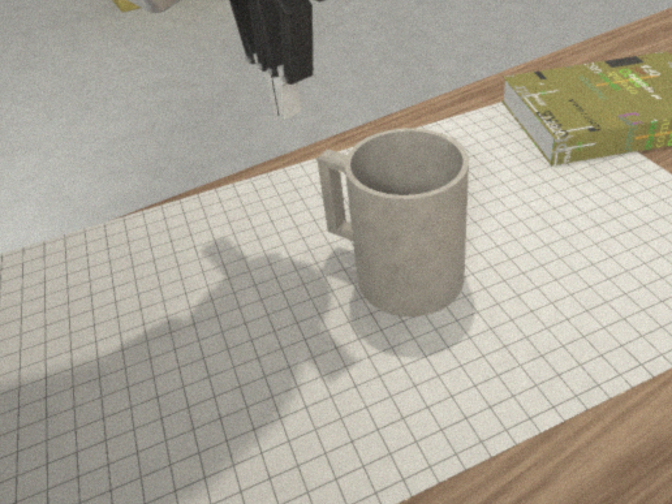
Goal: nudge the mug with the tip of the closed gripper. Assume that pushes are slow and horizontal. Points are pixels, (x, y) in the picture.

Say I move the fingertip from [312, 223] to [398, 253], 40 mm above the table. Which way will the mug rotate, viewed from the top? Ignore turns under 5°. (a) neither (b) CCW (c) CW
b

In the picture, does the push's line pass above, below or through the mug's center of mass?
Below it

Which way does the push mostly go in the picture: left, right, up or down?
right
